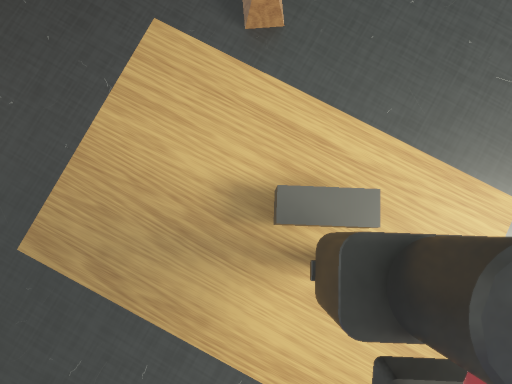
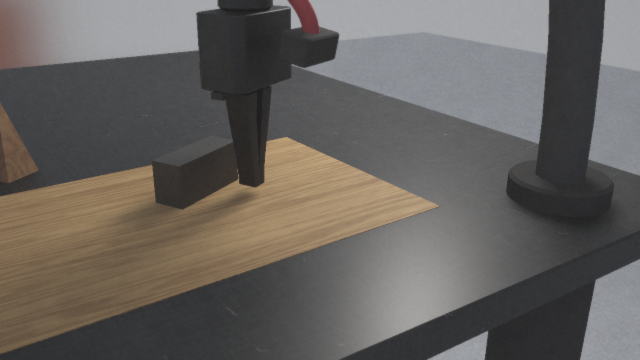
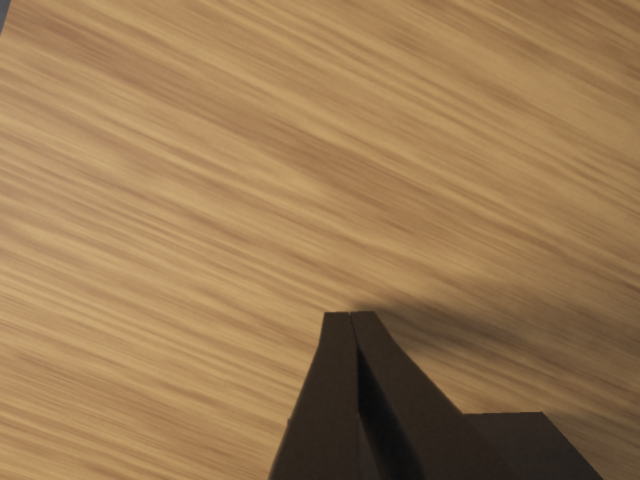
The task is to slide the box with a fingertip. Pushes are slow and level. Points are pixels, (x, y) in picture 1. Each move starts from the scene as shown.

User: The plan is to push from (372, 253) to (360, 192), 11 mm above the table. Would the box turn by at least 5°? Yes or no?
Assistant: Yes

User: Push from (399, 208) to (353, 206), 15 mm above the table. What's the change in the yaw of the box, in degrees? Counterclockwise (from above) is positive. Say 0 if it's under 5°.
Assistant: 0

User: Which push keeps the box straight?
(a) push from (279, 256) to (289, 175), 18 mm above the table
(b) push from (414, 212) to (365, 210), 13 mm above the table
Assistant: (b)

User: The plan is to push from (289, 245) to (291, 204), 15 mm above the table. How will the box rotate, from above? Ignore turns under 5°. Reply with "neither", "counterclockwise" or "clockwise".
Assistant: clockwise

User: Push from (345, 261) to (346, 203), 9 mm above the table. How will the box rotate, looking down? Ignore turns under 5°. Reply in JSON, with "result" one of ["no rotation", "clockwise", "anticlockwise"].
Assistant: {"result": "anticlockwise"}

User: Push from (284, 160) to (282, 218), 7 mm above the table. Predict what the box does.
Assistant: It slides, and turns counterclockwise by about 40° (seen from above).

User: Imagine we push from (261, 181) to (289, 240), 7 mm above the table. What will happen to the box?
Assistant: It slides, and turns counterclockwise by about 45° (seen from above).

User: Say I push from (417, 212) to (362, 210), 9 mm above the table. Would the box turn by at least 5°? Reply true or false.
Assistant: false

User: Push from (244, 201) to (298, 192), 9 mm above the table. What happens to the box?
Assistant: It slides, and turns clockwise by about 5° (seen from above).

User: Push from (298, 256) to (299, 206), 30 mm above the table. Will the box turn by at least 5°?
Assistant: Yes.
